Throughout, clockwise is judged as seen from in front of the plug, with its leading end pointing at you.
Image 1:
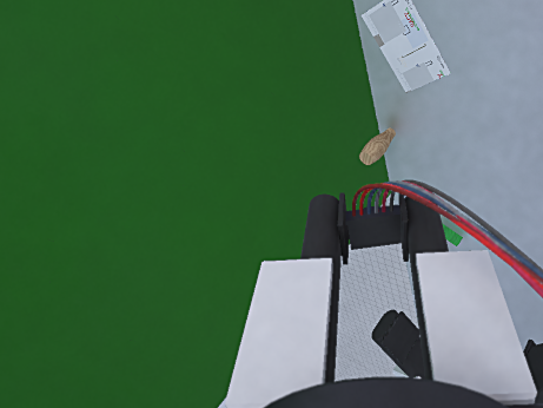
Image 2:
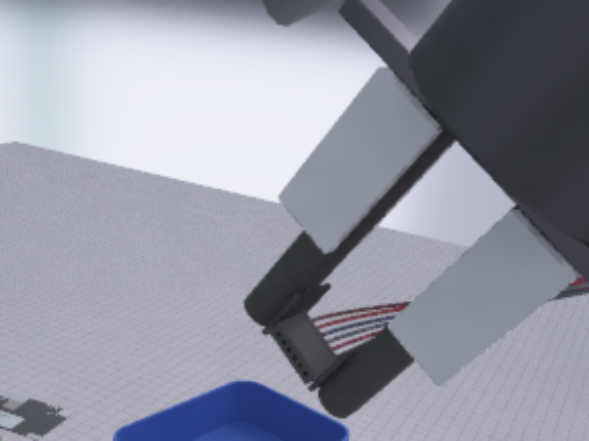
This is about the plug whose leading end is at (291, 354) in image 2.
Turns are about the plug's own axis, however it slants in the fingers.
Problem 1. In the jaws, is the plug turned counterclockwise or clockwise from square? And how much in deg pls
6° clockwise

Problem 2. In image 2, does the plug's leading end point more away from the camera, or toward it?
toward

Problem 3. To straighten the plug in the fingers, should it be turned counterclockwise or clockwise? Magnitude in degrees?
6° counterclockwise
